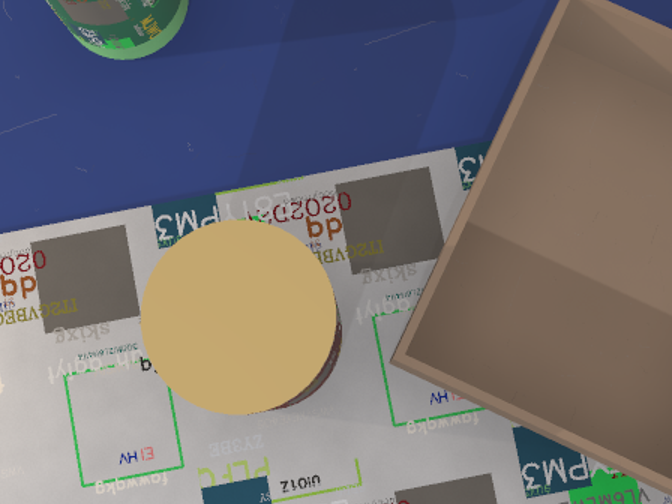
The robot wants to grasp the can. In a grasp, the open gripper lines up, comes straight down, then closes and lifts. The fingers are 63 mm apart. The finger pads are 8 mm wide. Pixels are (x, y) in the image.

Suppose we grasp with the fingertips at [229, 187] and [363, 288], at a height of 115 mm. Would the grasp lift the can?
No
